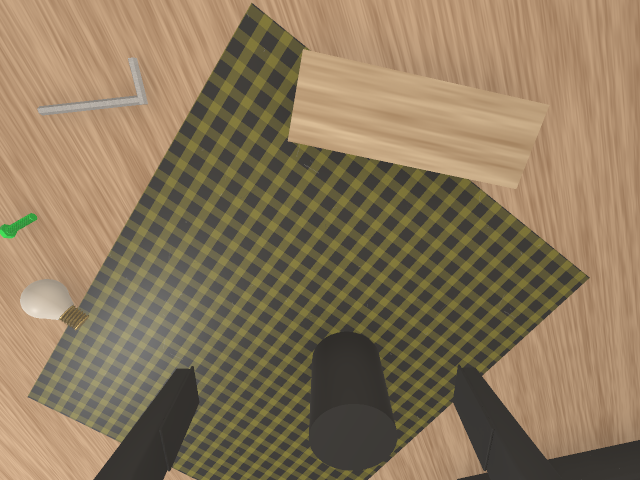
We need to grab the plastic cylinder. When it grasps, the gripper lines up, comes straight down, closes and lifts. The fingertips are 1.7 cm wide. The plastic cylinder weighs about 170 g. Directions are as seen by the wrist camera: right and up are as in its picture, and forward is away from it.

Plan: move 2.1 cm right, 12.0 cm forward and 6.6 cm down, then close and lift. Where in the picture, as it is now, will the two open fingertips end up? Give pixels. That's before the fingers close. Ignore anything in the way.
(285, 409) and (419, 408)

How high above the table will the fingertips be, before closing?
5.1 cm

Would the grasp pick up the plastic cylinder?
Yes

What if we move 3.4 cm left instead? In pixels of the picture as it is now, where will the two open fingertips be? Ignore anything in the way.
(103, 384) and (360, 383)

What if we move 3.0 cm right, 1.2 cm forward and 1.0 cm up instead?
(281, 347) and (517, 346)

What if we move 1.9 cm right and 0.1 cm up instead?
(247, 382) and (506, 381)
